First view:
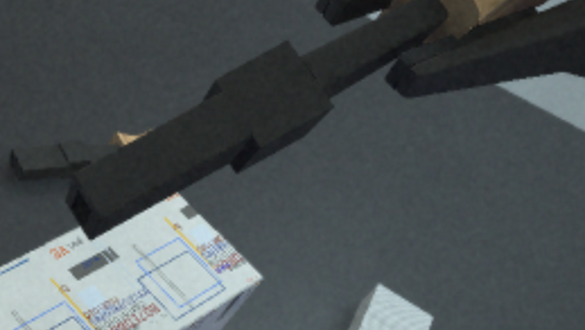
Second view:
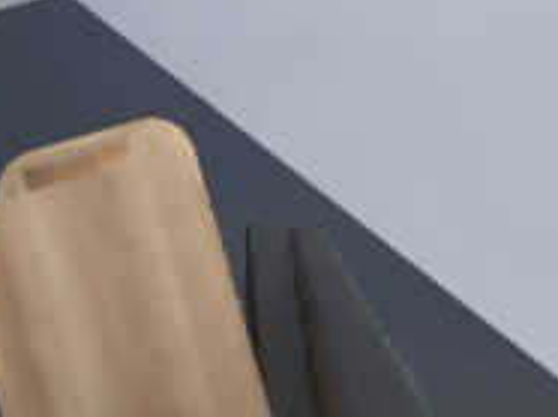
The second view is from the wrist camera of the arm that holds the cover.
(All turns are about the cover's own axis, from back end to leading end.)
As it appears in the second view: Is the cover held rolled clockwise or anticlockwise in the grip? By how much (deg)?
Anticlockwise, 16 deg
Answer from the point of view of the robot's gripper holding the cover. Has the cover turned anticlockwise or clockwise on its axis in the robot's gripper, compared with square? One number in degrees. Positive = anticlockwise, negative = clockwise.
16
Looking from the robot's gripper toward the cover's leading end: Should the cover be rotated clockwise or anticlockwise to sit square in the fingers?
Clockwise
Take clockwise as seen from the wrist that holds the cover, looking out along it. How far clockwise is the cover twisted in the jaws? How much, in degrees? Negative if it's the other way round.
-16
